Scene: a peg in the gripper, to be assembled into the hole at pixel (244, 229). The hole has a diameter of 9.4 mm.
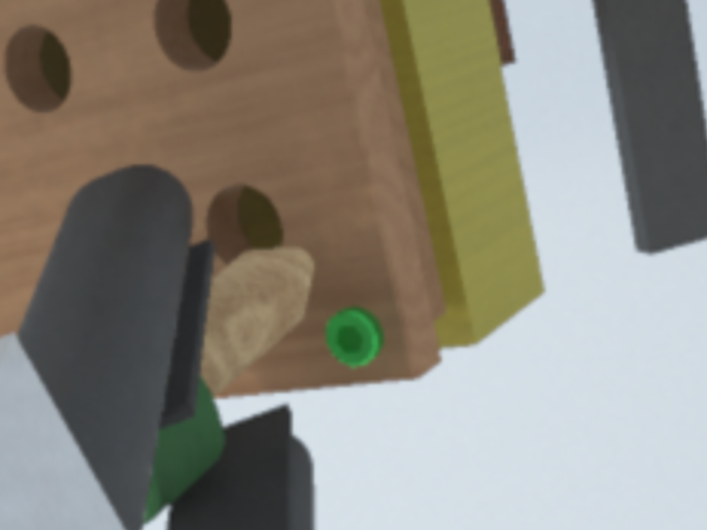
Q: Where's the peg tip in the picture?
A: (302, 260)
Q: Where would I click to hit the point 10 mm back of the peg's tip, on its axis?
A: (240, 314)
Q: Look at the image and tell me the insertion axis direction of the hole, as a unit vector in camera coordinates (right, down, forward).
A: [0.52, -0.36, 0.78]
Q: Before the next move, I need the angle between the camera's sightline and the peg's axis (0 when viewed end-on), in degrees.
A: 53°
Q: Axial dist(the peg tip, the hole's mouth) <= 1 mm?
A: Yes
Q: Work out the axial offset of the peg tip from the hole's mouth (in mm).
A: 0.7 mm
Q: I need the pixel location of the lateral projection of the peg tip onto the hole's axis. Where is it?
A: (240, 230)
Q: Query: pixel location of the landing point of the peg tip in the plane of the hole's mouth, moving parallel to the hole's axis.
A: (305, 258)
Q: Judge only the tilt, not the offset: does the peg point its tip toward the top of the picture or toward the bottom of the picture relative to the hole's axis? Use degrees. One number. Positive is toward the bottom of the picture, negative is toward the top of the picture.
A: -12
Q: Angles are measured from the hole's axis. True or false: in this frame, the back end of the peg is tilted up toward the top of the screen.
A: False
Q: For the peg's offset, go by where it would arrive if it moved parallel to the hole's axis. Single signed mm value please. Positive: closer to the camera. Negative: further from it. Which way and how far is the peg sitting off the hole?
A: 5.3
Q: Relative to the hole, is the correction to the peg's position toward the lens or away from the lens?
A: Away from the lens
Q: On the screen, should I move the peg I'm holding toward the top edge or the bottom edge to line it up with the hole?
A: top
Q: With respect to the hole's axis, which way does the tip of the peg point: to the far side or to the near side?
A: Near side
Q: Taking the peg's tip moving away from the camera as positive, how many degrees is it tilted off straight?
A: -19°
